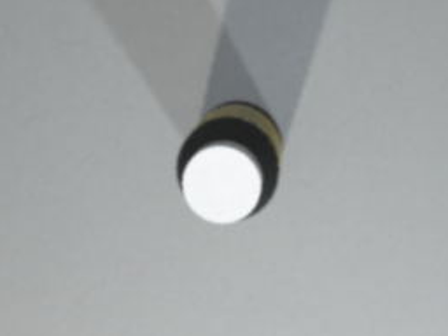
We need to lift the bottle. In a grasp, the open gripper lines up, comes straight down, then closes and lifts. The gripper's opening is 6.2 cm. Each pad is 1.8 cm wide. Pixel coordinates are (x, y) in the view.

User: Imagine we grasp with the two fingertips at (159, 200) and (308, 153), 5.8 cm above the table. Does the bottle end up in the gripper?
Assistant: Yes.
